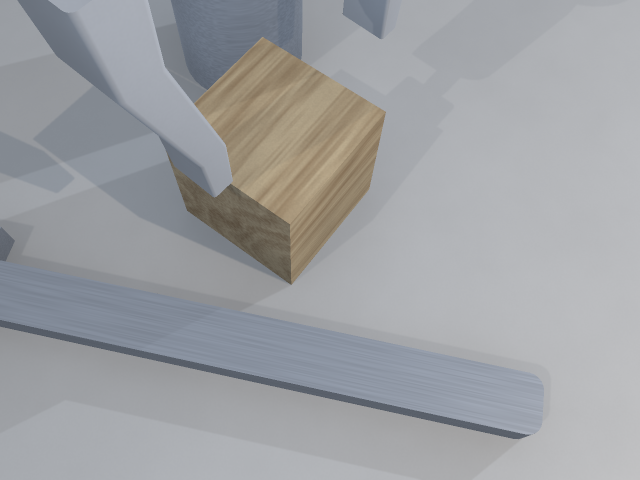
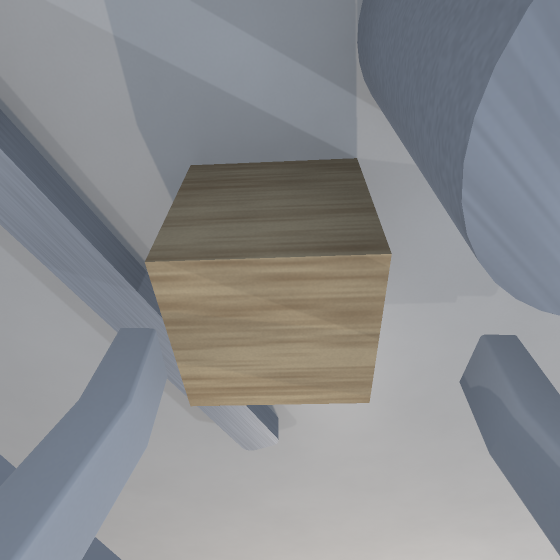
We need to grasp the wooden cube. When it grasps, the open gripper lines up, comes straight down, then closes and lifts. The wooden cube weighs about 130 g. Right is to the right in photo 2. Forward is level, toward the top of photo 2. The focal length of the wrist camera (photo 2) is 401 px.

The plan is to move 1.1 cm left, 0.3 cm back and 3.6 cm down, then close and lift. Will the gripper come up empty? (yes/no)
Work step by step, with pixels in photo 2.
Open fingertips: (158, 281) and (398, 285)
Their height above the table: 3.1 cm
Way in: clear.
The fingers overlap it by 2.9 cm from their tips.
Width at the pads: 6.0 cm
Once gripped, the pads press on it head-on.
Weight: about 130 g
Center of mass: (276, 278), 0.2 cm horizontally from the middle of where it's gripped
The pads can hold that.
Answer: no

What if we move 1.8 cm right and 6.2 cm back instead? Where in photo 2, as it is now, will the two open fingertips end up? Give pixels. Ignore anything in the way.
(241, 466) and (470, 471)

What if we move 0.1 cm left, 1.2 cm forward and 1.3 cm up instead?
(136, 361) and (500, 368)

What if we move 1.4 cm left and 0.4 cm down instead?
(116, 342) and (413, 348)

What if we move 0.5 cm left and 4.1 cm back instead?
(168, 436) and (417, 441)

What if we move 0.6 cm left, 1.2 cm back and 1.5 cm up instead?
(133, 427) and (452, 433)

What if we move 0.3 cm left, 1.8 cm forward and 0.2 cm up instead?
(134, 309) and (482, 316)

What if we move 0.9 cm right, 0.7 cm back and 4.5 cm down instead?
(217, 274) and (444, 278)

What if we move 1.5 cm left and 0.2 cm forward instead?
(105, 348) and (415, 354)
